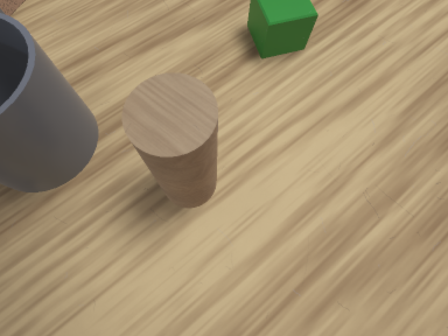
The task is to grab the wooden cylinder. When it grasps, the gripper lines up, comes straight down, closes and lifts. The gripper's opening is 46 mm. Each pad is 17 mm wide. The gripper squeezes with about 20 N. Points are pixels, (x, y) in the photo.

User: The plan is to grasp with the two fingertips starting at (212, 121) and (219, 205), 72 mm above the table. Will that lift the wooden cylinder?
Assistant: No
